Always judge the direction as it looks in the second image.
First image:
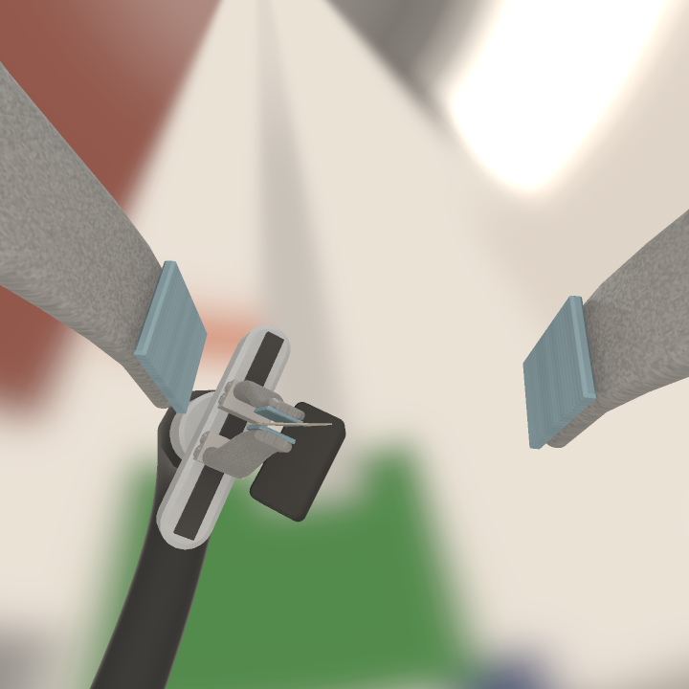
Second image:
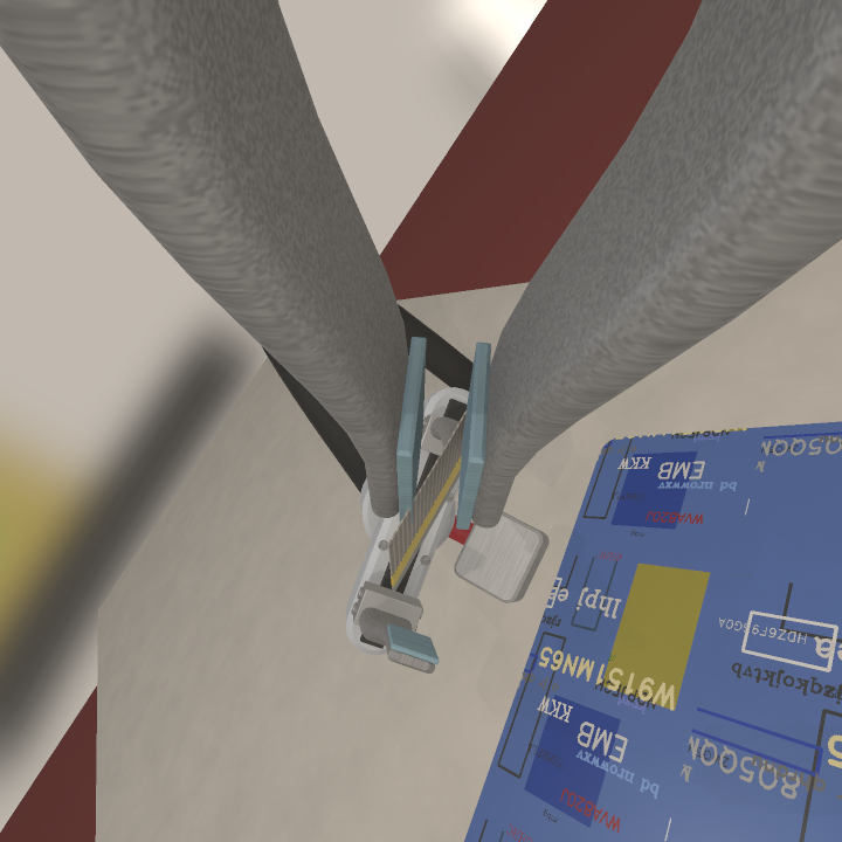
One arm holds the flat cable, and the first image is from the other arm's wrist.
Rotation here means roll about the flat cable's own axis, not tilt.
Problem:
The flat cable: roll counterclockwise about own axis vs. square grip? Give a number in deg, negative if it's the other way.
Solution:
-22.7
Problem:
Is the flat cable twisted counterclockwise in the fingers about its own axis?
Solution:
No
